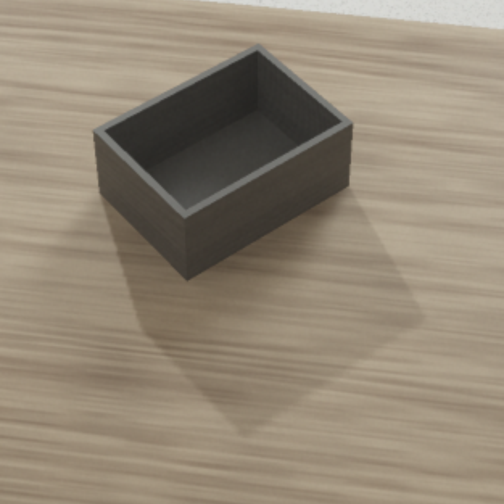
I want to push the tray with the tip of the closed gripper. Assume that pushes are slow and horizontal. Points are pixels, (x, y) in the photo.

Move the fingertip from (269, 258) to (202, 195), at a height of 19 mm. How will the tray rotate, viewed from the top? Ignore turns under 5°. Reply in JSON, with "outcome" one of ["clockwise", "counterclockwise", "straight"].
{"outcome": "clockwise"}
